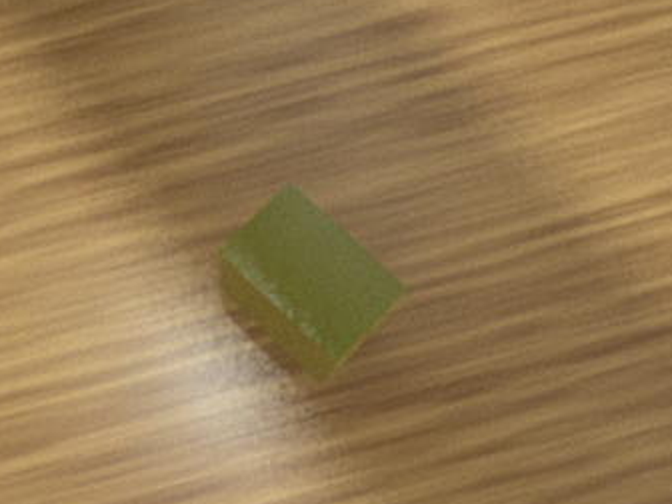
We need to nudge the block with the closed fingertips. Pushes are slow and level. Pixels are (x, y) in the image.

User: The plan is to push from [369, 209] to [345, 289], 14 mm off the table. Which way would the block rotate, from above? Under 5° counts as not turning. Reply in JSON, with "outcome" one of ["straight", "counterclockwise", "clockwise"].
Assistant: {"outcome": "clockwise"}
